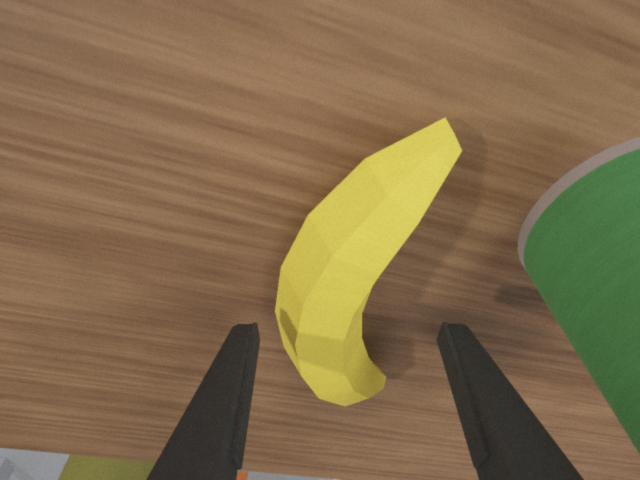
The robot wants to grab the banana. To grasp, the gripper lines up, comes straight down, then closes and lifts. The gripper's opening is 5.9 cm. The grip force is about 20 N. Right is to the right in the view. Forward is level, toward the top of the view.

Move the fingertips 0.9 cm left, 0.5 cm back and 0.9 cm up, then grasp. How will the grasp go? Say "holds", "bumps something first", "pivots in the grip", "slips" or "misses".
misses
